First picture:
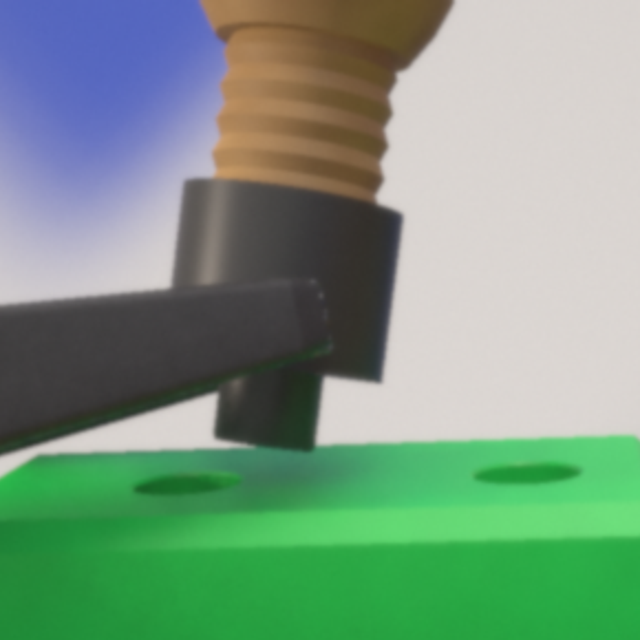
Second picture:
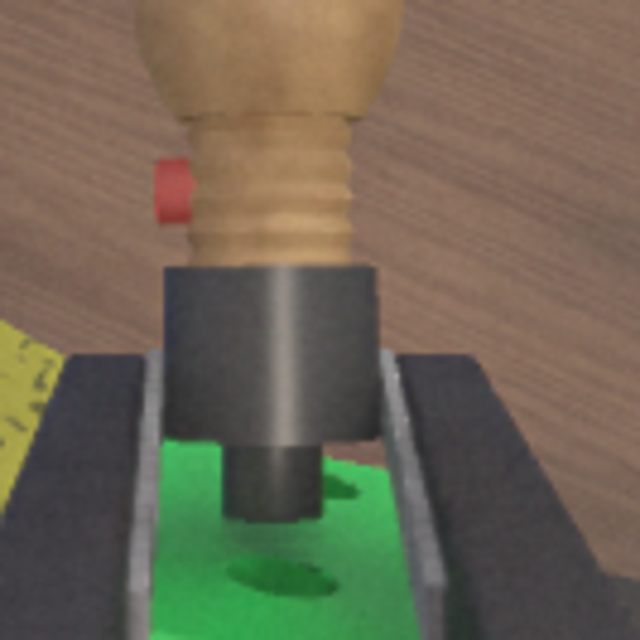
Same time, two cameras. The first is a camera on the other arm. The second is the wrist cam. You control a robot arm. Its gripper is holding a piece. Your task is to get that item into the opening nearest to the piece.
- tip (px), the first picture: [263, 445]
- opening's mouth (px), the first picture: [186, 482]
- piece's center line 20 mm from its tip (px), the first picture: [299, 165]
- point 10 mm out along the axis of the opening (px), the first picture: [174, 342]
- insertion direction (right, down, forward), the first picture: [0.04, 0.97, 0.24]
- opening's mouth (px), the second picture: [281, 576]
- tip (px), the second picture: [272, 517]
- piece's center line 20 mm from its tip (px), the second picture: [270, 232]
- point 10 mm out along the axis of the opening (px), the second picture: [303, 431]
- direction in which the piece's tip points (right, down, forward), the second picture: [0.01, 0.99, -0.17]
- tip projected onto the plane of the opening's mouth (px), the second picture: [268, 548]
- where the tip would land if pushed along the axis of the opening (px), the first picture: [266, 476]

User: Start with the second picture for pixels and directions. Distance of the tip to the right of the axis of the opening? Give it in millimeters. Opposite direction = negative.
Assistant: -1.2

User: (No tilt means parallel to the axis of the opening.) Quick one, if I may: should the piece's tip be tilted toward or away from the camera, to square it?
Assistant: Away

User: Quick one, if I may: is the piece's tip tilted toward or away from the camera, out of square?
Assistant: Toward

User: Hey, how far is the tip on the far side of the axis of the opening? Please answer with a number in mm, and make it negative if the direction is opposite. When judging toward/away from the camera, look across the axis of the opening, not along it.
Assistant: +5.5

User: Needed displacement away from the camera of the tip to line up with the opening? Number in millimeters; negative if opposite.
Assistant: -5.5

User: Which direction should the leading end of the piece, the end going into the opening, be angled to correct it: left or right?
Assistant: left

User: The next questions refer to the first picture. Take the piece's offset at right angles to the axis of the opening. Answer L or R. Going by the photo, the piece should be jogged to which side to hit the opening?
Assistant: L

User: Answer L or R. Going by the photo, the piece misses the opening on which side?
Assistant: R
